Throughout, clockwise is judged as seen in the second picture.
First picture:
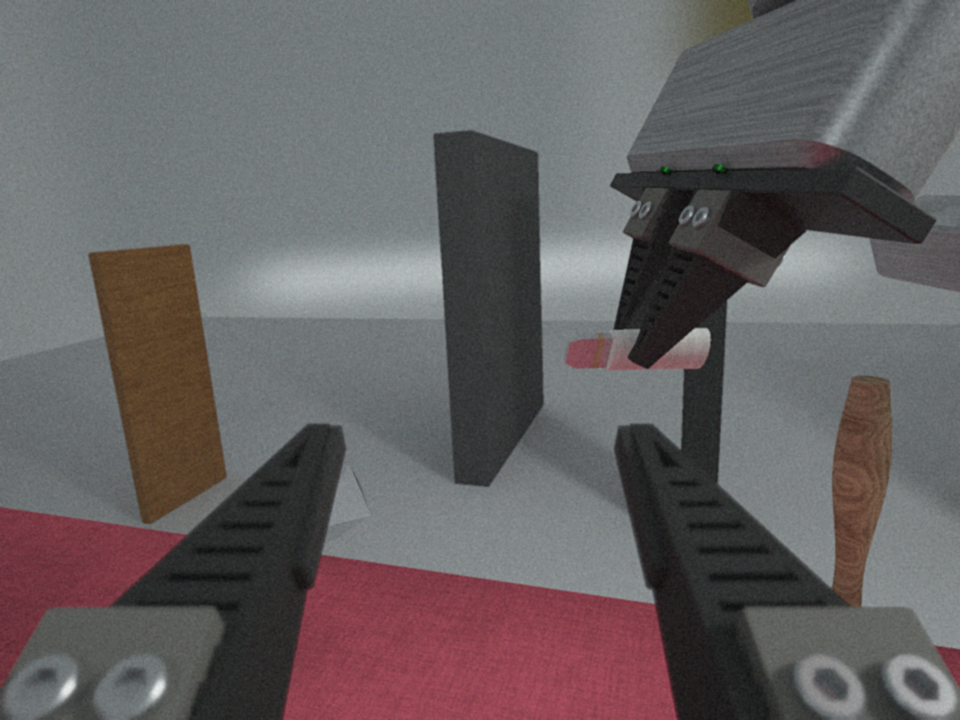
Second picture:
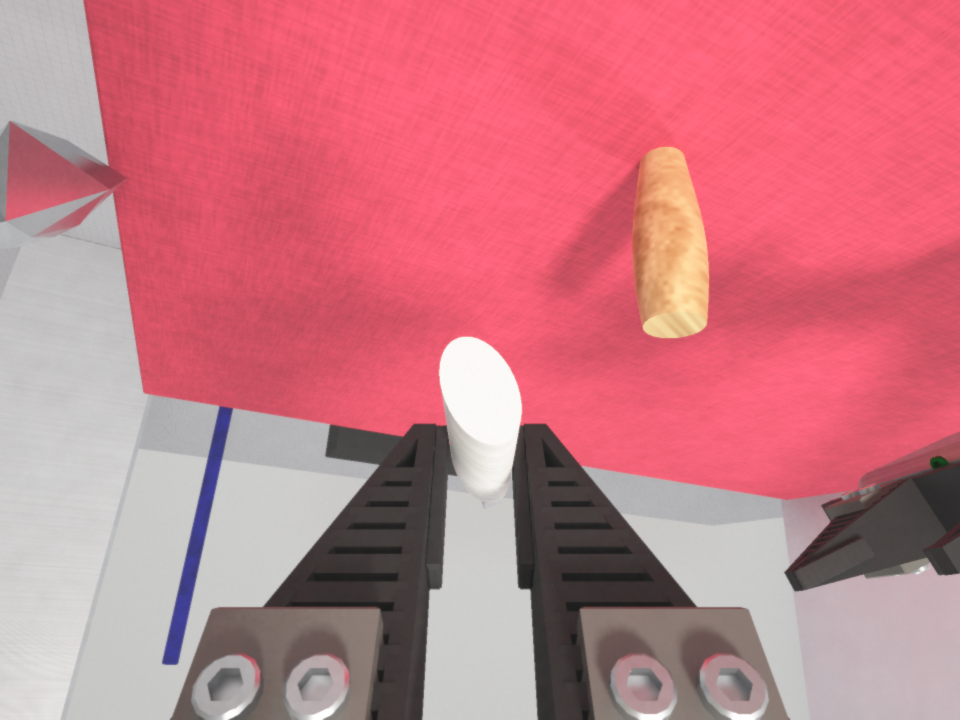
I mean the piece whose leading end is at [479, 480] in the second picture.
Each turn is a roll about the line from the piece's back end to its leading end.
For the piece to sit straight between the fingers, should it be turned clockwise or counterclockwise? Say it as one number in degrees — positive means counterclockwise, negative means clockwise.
-22
